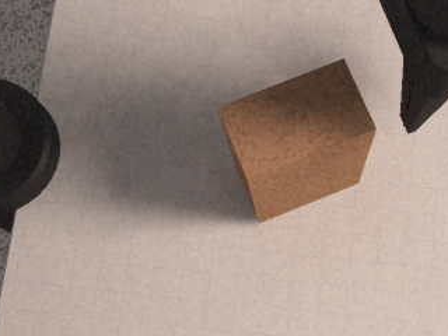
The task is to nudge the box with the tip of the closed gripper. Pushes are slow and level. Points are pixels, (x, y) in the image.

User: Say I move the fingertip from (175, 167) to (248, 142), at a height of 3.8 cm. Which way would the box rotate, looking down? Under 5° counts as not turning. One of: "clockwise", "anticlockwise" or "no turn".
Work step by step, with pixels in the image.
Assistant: In the image, it goes mostly right.
The center of mass is at (296, 150). Projected to the push's height, it's at (296, 156).
The push's line passes above the center of mass.
Pushing right, above the center of mass, turns it clockwise.
Answer: clockwise
